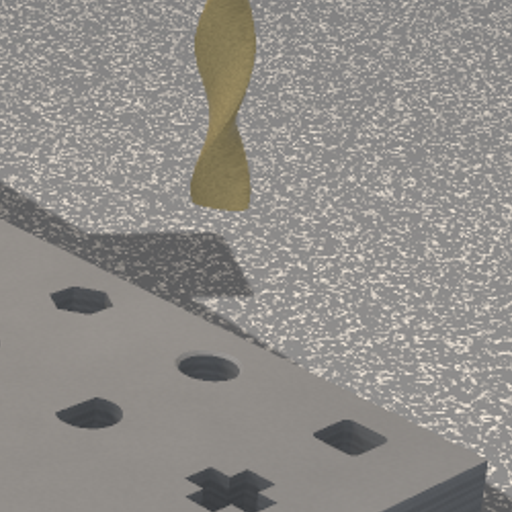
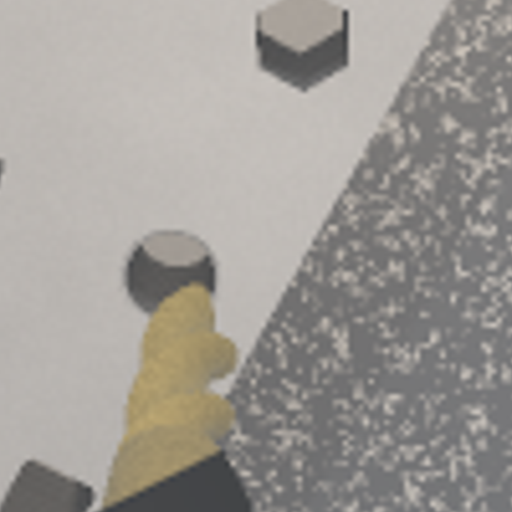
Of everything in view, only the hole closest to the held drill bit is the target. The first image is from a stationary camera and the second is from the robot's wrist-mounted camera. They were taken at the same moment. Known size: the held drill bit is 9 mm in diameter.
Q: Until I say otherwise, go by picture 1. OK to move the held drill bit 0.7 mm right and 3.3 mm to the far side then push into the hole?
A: No. That move goes the wrong way. Swing the held drill bit's tail end 3 degrees right, pivoting on its leading end. Shift the held drill bit 0.7 mm right and 3.3 mm to the near side. Then push it straight in.

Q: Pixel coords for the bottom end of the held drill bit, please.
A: (219, 204)

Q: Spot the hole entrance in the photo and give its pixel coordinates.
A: (209, 365)

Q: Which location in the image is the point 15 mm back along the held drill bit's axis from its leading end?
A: (222, 109)

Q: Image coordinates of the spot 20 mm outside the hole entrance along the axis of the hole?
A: (221, 244)

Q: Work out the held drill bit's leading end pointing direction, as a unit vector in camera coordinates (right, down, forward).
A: [-0.02, 0.92, 0.39]

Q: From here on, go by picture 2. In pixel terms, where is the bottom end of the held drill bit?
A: (193, 329)

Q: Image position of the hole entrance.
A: (170, 279)

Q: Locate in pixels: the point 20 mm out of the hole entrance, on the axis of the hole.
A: (163, 330)

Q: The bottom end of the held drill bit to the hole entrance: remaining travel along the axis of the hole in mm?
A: 25.1 mm

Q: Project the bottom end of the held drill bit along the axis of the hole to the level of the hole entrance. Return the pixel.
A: (199, 265)

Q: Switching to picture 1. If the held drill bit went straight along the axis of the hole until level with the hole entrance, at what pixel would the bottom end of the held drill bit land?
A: (205, 355)

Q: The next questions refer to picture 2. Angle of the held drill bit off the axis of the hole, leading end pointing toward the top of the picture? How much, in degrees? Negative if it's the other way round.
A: -3

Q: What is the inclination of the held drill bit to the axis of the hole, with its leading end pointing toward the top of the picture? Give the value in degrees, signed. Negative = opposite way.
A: -3
